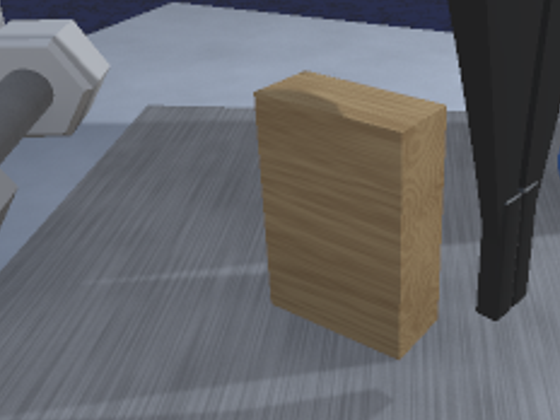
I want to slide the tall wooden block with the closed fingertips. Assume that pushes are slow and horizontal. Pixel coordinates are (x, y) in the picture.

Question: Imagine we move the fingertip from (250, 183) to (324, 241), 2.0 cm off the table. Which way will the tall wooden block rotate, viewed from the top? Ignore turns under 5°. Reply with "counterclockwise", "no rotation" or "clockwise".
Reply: no rotation
